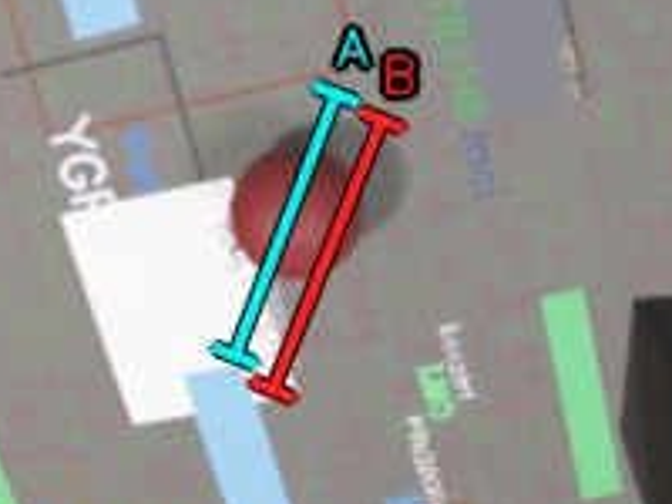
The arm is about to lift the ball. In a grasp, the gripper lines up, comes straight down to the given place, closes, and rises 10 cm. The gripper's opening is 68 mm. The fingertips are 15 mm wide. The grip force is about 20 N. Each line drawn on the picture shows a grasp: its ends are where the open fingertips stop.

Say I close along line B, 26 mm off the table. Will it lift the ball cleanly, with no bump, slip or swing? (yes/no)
no
